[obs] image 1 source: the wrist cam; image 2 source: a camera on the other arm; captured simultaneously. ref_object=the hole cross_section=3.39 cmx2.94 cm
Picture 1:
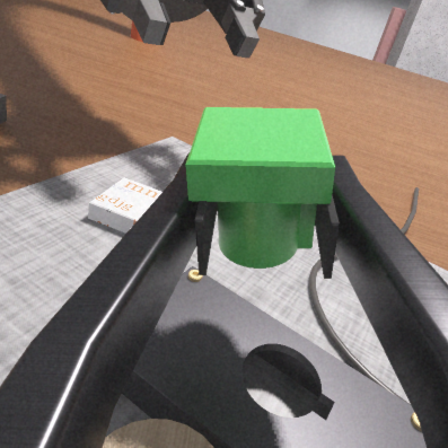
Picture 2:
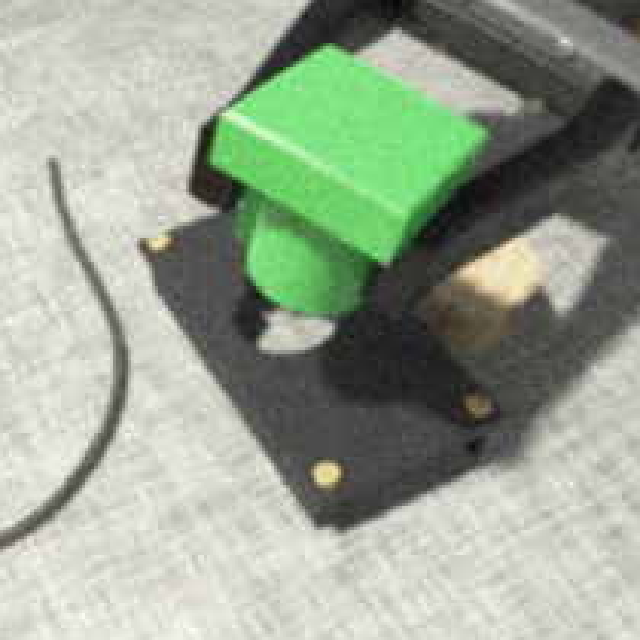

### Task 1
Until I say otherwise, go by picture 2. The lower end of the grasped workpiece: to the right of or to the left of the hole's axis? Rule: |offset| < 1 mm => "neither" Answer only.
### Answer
right
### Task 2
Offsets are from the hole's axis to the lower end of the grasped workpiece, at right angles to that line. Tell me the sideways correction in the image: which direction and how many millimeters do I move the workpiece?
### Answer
Left, 6.0 mm
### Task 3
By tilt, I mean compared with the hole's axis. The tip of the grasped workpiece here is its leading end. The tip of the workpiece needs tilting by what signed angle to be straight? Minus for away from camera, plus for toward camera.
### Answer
+4°
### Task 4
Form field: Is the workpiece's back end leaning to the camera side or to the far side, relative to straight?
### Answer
The back end leans 4° to the camera side.
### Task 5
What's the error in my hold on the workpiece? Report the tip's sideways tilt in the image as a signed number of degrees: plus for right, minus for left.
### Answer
-13°
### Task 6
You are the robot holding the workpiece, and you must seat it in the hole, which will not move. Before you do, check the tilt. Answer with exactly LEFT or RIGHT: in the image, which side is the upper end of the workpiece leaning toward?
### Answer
RIGHT
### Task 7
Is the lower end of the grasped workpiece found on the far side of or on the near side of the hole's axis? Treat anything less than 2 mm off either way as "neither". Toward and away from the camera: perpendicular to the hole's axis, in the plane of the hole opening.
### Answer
near side
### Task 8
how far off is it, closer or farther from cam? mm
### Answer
closer, 27.9 mm
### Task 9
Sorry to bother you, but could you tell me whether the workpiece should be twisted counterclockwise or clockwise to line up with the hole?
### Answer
Clockwise
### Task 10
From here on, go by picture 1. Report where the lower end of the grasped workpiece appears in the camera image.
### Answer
(258, 240)
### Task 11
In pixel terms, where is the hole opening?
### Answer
(282, 377)
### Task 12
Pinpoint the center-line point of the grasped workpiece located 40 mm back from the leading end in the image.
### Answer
(260, 138)
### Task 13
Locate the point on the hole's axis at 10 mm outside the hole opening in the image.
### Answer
(290, 358)
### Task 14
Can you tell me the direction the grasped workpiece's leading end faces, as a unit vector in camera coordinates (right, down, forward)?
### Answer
[-0.01, 0.86, 0.52]
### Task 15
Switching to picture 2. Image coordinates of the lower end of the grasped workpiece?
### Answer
(309, 268)
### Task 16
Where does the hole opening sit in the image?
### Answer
(285, 314)
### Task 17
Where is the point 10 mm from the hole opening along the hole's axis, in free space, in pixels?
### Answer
(284, 287)
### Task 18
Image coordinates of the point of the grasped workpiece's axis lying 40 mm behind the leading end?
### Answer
(361, 127)
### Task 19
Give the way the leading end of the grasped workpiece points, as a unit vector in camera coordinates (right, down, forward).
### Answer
[-0.25, 0.48, 0.84]
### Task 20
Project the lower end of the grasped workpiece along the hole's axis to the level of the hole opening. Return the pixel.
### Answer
(307, 389)
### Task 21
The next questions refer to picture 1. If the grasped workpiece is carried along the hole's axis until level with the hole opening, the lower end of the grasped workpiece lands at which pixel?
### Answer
(232, 322)
